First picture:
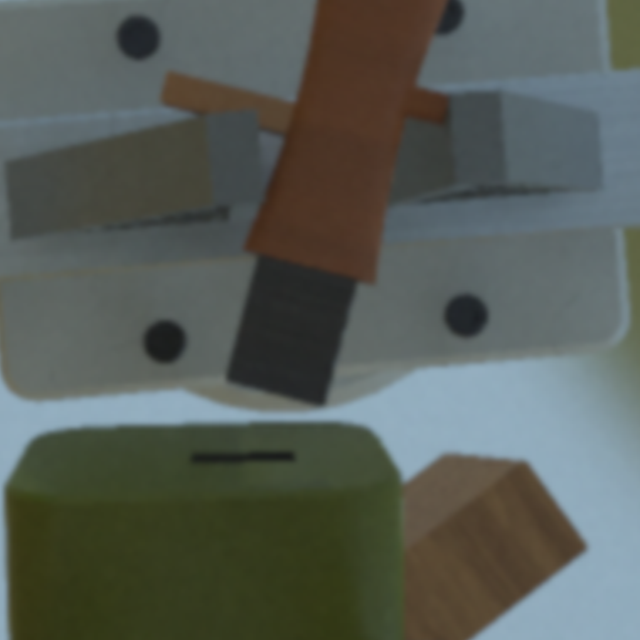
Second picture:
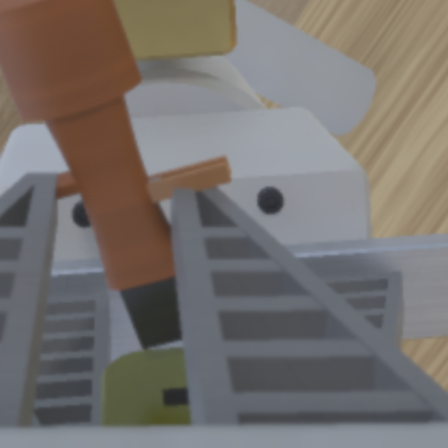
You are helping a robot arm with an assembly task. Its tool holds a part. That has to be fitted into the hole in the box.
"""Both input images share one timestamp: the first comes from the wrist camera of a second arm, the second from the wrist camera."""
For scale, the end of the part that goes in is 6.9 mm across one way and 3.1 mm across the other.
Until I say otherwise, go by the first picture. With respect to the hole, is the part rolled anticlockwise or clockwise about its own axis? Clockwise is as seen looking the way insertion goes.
clockwise
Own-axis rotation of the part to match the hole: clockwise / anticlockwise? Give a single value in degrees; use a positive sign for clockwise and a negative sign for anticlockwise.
-9
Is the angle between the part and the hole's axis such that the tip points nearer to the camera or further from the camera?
nearer
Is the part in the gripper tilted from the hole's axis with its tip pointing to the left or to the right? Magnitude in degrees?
left, 16°
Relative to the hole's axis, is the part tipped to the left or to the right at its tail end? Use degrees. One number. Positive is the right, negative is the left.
16
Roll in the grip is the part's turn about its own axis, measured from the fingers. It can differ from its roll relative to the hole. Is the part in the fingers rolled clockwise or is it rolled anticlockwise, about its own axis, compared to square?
clockwise
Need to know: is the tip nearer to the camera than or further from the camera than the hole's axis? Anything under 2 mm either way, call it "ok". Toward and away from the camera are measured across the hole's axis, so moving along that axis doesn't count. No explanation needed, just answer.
nearer
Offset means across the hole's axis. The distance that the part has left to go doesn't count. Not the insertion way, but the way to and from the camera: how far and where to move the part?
4.1 mm farther from the camera
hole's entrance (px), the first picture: (243, 457)
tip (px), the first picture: (275, 394)
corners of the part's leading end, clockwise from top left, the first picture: (223, 381), (229, 381), (325, 407), (323, 408)
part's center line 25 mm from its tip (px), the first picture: (368, 42)
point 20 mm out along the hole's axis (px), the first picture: (237, 175)
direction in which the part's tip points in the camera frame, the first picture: [-0.26, 0.97, -0.04]
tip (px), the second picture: (171, 334)
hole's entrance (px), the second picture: (195, 395)
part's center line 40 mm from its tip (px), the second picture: (52, 25)
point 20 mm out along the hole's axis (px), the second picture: (187, 224)
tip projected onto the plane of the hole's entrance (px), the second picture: (173, 376)
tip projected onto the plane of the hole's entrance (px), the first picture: (276, 468)
